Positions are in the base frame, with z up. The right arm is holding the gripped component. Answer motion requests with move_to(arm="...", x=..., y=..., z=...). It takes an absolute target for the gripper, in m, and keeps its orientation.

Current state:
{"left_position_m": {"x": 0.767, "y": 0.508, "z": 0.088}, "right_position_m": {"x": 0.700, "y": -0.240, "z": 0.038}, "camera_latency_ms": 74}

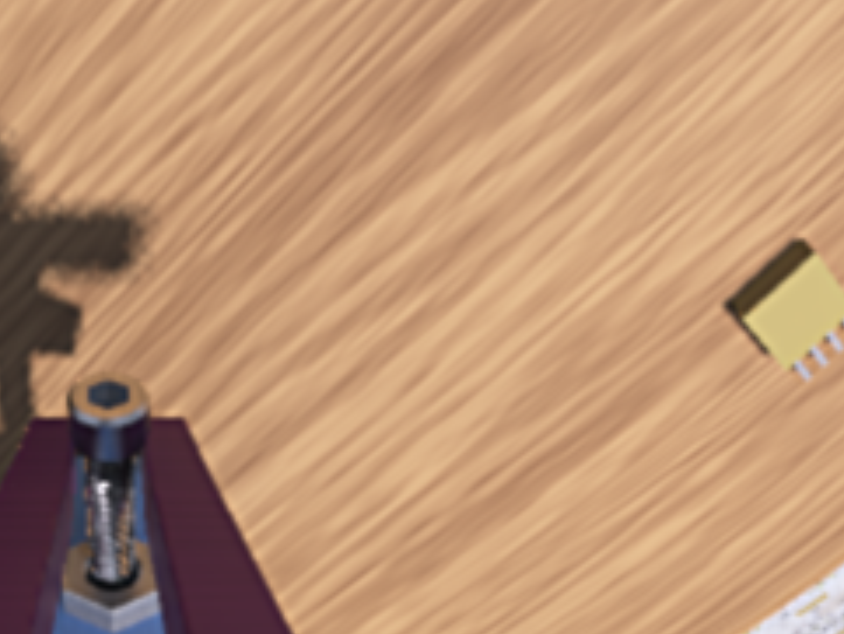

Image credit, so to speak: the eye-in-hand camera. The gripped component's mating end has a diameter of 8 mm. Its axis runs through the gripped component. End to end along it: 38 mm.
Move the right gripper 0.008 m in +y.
move_to(arm="right", x=0.700, y=-0.232, z=0.038)
